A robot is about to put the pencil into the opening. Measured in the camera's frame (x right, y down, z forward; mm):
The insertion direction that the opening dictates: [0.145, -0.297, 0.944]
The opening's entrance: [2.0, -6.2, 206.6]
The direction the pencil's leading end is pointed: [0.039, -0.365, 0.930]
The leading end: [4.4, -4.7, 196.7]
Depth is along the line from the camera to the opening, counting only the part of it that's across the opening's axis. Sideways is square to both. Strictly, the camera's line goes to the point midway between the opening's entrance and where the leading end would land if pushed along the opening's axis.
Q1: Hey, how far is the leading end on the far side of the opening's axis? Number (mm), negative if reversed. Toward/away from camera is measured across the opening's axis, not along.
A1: -2.9
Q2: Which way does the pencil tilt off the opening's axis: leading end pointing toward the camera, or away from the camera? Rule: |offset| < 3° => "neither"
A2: neither
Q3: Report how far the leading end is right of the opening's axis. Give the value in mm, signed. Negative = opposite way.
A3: 2.8
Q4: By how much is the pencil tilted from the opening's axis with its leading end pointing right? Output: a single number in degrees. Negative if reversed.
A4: -7
